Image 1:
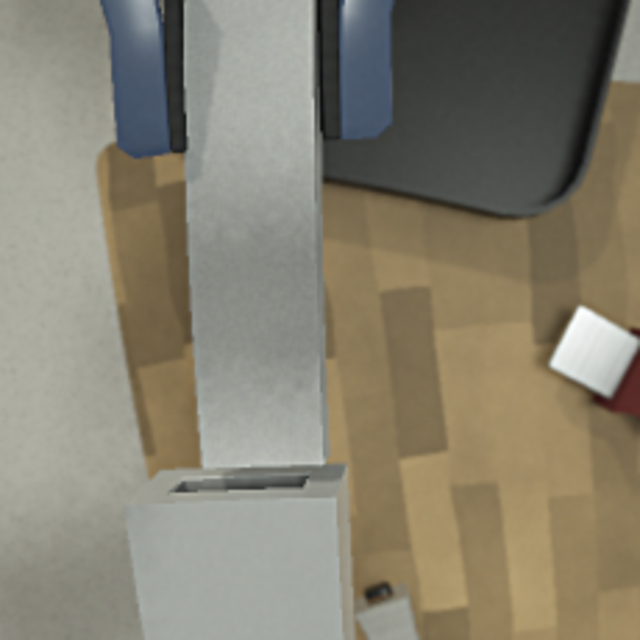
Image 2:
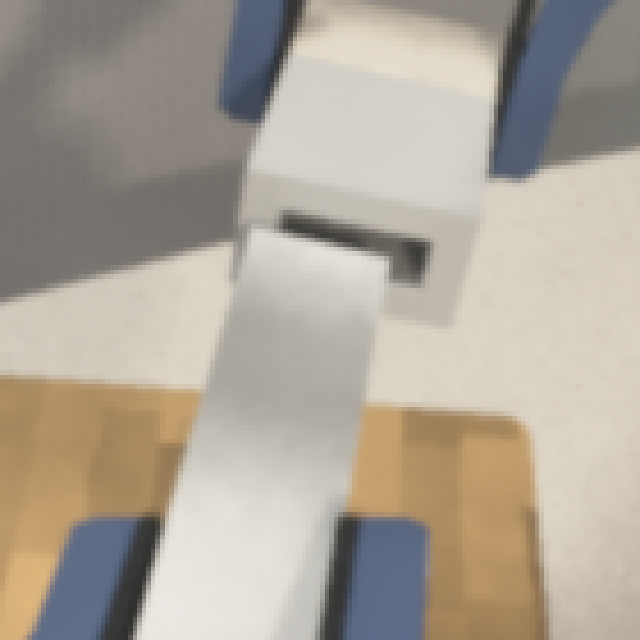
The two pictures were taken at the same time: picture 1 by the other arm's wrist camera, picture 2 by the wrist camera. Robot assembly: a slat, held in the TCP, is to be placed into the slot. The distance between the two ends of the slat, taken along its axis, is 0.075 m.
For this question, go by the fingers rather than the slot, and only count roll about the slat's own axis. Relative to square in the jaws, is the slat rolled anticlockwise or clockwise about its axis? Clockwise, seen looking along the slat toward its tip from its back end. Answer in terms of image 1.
clockwise
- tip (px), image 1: (266, 462)
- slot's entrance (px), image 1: (240, 482)
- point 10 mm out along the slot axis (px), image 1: (235, 414)
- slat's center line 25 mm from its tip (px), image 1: (257, 288)
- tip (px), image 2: (317, 259)
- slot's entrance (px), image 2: (351, 251)
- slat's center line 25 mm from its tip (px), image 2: (284, 396)
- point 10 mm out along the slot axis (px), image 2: (341, 299)
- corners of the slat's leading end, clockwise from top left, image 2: (252, 225), (390, 258), (379, 293), (245, 262)
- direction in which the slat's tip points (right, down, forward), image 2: [0.03, -0.73, 0.68]
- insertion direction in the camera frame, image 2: [0.02, -0.71, 0.70]
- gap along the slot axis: 3 mm
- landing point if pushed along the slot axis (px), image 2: (319, 248)
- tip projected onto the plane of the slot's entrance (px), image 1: (267, 480)
